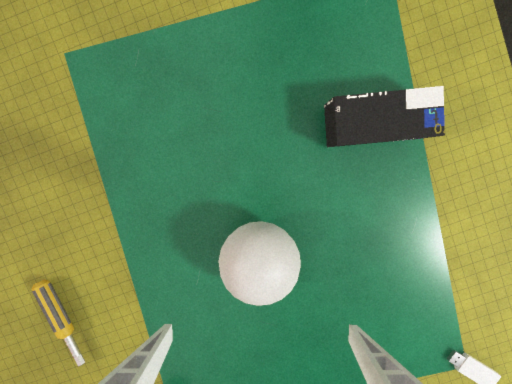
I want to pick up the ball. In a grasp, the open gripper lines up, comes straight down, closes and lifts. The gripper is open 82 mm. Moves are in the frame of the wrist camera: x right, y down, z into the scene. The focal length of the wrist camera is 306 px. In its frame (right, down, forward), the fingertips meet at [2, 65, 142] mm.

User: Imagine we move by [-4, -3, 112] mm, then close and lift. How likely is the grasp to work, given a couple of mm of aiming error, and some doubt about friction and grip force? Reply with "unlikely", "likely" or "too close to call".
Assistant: likely

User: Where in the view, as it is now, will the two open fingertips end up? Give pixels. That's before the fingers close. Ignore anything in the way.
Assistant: [204, 267] and [302, 267]

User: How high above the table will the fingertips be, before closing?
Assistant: 45 mm
